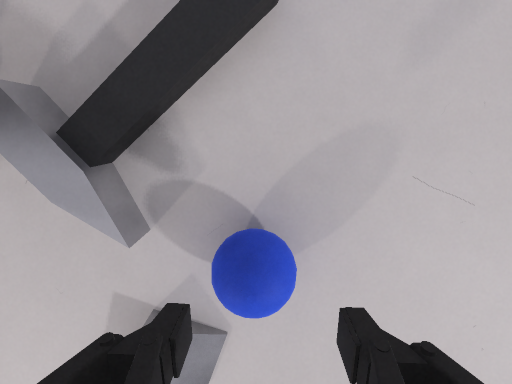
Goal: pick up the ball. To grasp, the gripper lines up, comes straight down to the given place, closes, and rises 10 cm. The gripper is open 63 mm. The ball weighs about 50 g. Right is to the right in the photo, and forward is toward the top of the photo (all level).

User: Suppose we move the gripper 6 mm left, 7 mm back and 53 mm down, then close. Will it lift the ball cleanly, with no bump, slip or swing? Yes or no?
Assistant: Yes

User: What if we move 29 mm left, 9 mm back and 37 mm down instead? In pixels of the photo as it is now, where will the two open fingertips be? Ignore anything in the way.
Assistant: (162, 285) and (268, 287)
